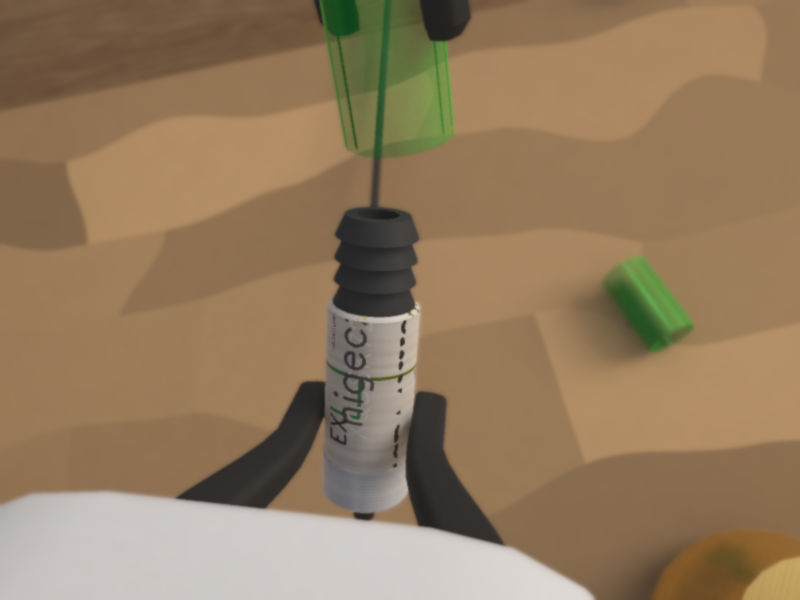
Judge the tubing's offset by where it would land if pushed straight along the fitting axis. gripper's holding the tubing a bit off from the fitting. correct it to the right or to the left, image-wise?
to the left

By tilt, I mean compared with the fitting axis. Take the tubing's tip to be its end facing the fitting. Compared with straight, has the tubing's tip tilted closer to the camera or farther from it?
Farther from the camera.

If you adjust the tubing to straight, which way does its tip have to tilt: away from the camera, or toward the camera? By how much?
Toward the camera, 11.6 degrees

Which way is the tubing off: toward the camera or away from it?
Away from the camera, 2.8 mm.

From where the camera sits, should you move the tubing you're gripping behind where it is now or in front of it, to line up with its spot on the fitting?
In front

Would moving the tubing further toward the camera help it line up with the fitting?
Yes

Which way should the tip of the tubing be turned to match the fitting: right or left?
Left

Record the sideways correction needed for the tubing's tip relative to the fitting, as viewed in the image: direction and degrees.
Left, 10.6°
